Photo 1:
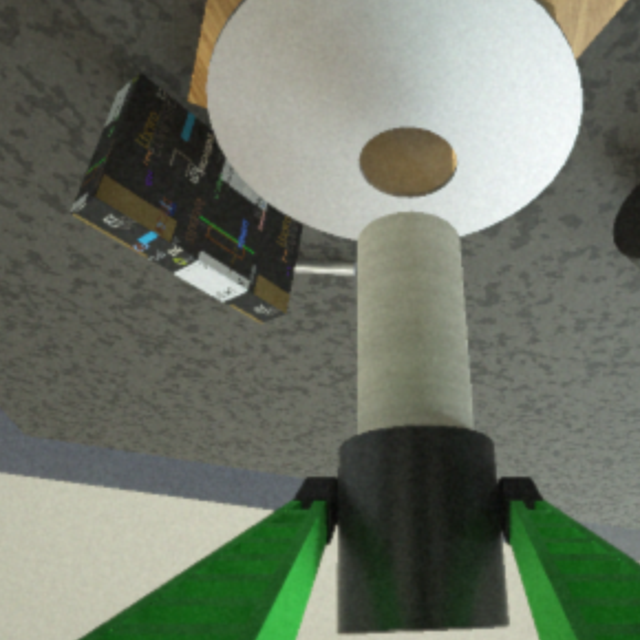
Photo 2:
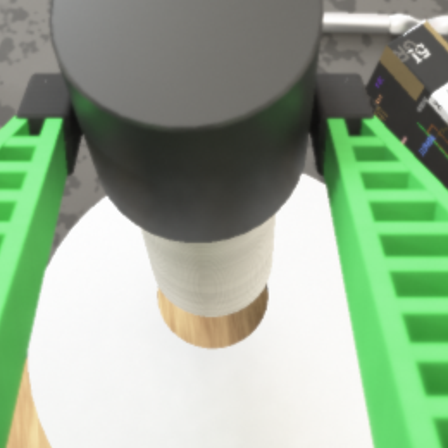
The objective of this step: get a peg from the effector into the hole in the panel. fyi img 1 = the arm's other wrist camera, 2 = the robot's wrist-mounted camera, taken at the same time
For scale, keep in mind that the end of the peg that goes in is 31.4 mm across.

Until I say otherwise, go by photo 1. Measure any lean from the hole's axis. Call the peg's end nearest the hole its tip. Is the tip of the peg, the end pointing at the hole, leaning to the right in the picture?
No
